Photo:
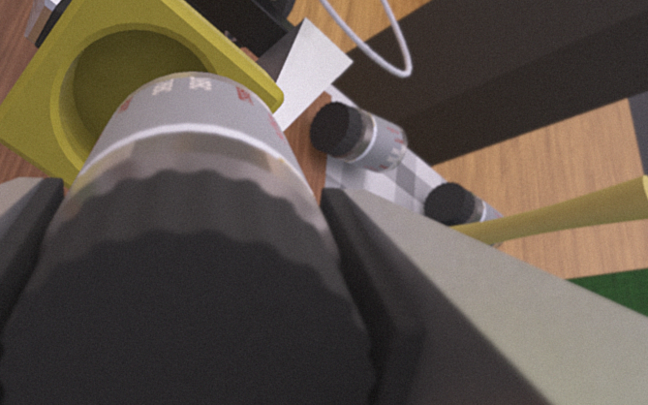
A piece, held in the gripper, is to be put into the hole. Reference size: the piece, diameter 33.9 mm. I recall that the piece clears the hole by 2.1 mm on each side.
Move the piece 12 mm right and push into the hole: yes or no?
No. That move goes the wrong way. Tilt the piece's back end 3° right, pivoting on its leading end. Move the piece 12 mm left. Then slide it straight in.
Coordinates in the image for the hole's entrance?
(138, 114)
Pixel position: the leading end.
(193, 161)
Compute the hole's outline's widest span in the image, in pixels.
163 px
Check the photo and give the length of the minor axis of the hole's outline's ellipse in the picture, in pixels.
156 px
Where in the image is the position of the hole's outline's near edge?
(140, 30)
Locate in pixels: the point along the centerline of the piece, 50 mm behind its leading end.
(186, 343)
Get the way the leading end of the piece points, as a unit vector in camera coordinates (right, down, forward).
[0.02, -0.41, 0.91]
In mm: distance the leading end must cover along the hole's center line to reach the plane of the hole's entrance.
29 mm
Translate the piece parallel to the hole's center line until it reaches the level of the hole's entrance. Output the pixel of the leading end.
(188, 118)
